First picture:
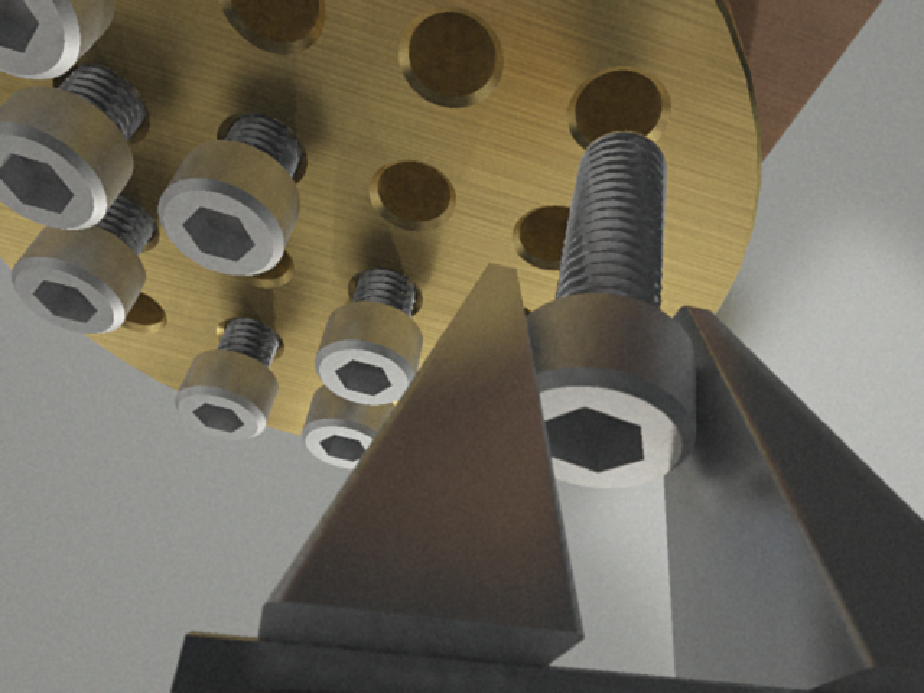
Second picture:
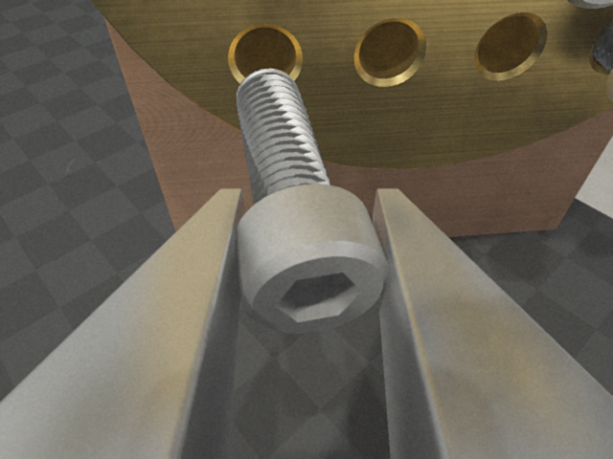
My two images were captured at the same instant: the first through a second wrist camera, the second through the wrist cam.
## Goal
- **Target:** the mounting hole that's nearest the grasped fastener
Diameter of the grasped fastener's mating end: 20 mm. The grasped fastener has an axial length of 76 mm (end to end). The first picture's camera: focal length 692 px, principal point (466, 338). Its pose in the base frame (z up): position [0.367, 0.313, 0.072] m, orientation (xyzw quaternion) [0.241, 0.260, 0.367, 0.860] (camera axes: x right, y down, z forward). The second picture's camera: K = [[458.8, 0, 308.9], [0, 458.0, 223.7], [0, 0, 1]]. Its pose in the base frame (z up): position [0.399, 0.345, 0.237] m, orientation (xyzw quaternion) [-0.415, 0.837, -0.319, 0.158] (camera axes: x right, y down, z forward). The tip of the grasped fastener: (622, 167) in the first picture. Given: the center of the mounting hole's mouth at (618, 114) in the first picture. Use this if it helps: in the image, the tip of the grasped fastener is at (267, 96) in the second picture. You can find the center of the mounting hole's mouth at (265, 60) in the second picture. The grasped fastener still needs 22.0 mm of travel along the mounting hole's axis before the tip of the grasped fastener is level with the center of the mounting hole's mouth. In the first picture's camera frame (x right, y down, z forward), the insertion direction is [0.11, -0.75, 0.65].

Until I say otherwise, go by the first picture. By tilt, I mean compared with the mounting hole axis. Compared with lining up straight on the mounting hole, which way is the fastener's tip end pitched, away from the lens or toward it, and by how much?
Away from the lens, 2.4°

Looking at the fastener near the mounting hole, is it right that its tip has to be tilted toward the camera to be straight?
Yes

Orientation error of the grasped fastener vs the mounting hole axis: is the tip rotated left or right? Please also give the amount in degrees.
right, 5.4 degrees

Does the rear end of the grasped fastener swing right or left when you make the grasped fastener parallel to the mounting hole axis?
right

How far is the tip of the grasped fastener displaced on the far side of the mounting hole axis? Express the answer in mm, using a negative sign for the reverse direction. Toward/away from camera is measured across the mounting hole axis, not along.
0.1
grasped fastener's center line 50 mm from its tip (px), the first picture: (604, 324)
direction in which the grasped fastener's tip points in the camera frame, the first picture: [0.21, -0.73, 0.65]
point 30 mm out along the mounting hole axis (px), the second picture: (269, 111)
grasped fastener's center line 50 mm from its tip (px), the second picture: (296, 209)
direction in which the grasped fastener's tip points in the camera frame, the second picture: [-0.20, -0.73, 0.66]
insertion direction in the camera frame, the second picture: [-0.10, -0.74, 0.66]
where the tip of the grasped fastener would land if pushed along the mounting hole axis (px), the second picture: (265, 60)
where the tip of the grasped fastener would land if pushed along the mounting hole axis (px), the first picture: (619, 115)
